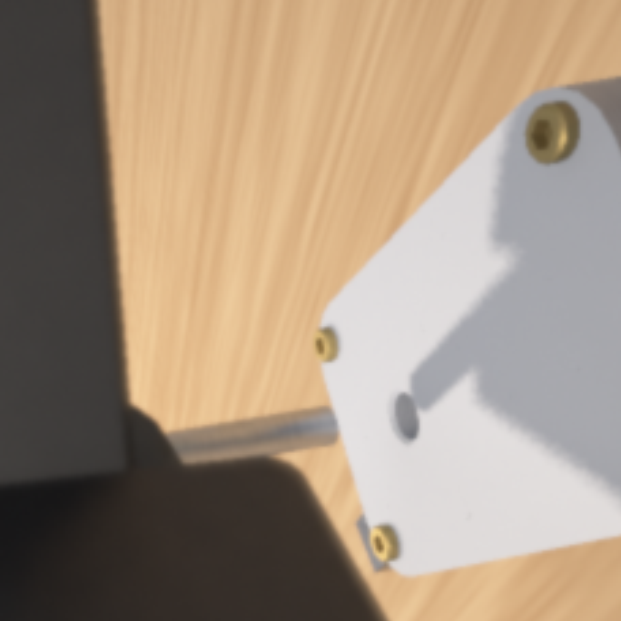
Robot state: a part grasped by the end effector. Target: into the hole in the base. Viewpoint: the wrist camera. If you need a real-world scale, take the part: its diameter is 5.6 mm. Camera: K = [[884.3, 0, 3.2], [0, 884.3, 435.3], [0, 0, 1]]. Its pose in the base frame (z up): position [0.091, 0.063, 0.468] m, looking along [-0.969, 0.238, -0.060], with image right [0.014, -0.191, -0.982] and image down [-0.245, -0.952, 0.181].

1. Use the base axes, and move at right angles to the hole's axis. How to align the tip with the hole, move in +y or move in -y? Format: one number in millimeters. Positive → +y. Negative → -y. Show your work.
Move down in the image ≈ 0.8 mm, along [-0.18, -0.98, 0.00]
Move away from the camera ≈ -1.2 mm, along [-0.98, 0.18, 0.00]
y: 0.8 × -0.98 + -1.2 × 0.18 = -1.0 mm
Answer: -1.0
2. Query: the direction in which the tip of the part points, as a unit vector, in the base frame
[-0.02, -0.02, -1.00]
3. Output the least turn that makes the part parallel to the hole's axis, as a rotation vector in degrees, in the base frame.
[1, -1, 0]
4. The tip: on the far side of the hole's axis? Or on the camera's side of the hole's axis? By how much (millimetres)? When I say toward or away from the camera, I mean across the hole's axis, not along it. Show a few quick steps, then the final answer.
Tip at [329, 425], hole at [403, 416]
Gap along the axis ≈ 9.9 mm
Pushed straight in, it lands at [397, 412]
Its miss has a component of 4.3 px away from the camera
Scale that way ≈ 3.65 px/mm
Offset = 4.3 / 3.65 = 1.2 mm
Answer: Far side, 1.2 mm
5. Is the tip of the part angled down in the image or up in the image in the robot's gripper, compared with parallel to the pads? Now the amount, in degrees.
Down, 1°
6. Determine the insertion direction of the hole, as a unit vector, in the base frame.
[0.00, 0.00, -1.00]
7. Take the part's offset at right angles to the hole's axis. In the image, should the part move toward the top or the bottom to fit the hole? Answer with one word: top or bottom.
bottom
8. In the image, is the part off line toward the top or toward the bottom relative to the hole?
Toward the top
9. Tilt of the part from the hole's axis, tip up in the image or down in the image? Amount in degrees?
Down, 1°
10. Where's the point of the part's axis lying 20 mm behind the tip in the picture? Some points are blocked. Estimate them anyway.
[188, 448]
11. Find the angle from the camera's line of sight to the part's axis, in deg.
66°
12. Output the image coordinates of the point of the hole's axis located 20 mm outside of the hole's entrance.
[262, 443]
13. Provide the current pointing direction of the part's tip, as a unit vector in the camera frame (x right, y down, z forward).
[0.98, -0.16, 0.07]
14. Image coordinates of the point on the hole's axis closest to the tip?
[334, 430]
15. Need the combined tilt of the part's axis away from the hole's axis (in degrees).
1°
